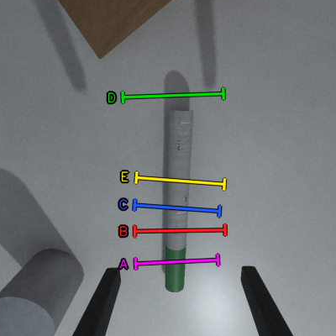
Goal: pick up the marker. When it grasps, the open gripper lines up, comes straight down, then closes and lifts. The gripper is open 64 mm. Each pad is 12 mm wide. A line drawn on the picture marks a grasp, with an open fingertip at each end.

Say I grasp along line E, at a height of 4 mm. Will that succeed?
Yes.
